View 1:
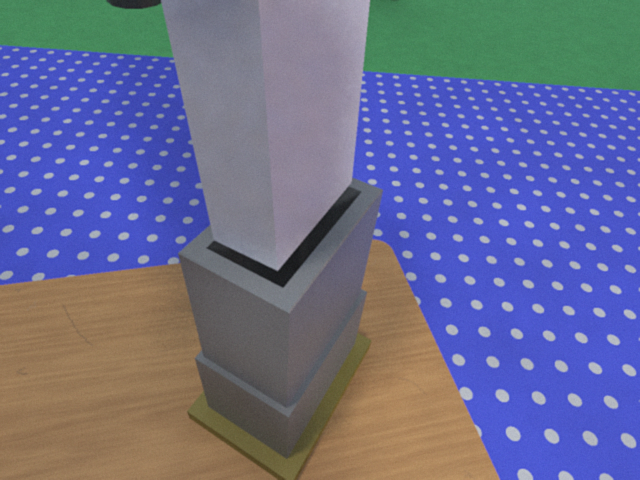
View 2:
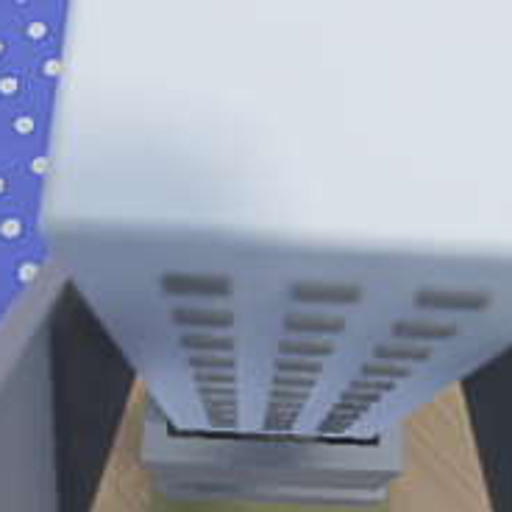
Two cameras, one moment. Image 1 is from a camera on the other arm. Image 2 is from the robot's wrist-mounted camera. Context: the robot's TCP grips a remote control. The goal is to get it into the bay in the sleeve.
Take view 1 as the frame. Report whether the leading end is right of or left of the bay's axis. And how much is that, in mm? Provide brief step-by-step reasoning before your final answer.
Leading end at [287, 211], bay at [290, 217]
Gap along the axis ≈ 2.1 mm
Pushed straight in, it lands at [287, 216]
Its miss has a component of 2.6 px left
Scale that way ≈ 3.76 px/mm
Offset = 2.6 / 3.76 = 0.7 mm
Answer: 0.7 mm left
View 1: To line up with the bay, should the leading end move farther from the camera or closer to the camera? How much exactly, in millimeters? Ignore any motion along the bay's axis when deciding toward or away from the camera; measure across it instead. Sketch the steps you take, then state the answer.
Leading end at [287, 211], bay at [290, 217]
Gap along the axis ≈ 2.1 mm
Pushed straight in, it lands at [287, 216]
Its miss has a component of 0.6 px farther from the camera
Scale that way ≈ 2.57 px/mm
Offset = 0.6 / 2.57 = 0.2 mm
Answer: 0.2 mm closer
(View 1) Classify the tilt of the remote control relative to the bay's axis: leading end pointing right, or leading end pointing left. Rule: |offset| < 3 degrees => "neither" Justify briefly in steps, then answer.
Leading end at [287, 211]
30 mm back along its center line: [283, 107]
If it were straight, that would be at [289, 107]
The difference has a component of 6.0 px left
At about 4.7 px/mm, that's 6.0 / 4.7 = 1.3 mm
Its tail end leans asin(1.3 / 30) = 2° that way, so its leading end points right
Answer: neither
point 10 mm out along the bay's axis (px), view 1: [291, 188]
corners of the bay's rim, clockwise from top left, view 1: [205, 248], [295, 164], [361, 191], [283, 288]
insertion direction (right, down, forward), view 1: [-0.06, 0.70, 0.71]
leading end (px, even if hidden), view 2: [276, 384]
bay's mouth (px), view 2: [276, 382]
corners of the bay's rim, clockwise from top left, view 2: [177, 321], [380, 330], [379, 446], [166, 436]
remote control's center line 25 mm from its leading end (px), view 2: [281, 365]
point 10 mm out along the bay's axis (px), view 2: [276, 373]
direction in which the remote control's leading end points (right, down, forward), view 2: [-0.06, 0.36, 0.93]
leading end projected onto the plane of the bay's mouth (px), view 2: [276, 386]
